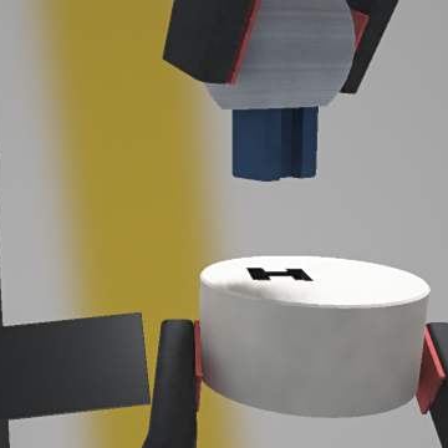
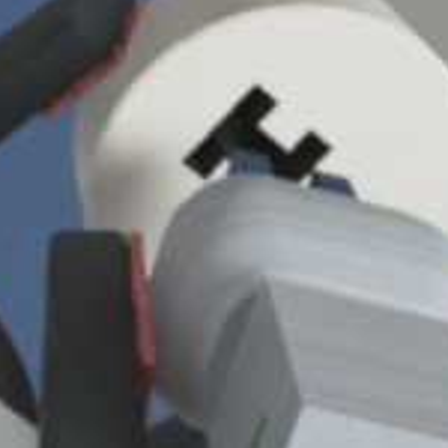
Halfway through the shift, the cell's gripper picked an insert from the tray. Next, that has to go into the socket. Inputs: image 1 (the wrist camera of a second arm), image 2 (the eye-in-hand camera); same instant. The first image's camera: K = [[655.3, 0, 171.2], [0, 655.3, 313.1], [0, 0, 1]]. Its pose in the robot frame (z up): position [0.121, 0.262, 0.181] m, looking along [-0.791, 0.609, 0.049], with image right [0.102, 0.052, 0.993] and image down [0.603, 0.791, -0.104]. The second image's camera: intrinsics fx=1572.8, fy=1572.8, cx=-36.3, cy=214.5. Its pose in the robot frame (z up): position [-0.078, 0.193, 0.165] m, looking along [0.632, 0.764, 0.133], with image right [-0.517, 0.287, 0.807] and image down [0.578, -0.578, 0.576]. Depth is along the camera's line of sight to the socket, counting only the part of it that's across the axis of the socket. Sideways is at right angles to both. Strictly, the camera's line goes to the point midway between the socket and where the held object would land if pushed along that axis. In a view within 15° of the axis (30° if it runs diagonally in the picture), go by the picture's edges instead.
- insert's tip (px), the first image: (273, 177)
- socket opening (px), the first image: (278, 274)
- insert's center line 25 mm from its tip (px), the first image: (275, 40)
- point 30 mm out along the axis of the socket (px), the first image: (287, 122)
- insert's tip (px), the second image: (271, 214)
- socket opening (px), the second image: (257, 155)
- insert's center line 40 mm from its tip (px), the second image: (338, 414)
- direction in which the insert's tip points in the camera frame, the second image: [0.05, -0.38, 0.92]
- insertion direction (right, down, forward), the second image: [0.00, -0.38, 0.92]
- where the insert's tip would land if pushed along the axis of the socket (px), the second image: (238, 146)
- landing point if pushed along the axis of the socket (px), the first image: (267, 274)
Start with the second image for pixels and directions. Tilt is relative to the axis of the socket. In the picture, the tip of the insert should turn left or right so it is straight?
left
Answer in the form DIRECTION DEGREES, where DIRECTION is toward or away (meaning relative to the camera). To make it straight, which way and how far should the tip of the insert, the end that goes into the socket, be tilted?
toward 2
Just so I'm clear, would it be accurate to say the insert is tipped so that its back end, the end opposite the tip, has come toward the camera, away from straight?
Yes
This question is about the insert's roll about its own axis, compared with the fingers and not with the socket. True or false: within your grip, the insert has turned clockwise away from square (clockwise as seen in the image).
True
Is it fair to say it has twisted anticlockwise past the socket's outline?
Yes
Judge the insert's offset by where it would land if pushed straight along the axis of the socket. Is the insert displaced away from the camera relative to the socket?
No
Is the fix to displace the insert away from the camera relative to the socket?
Yes
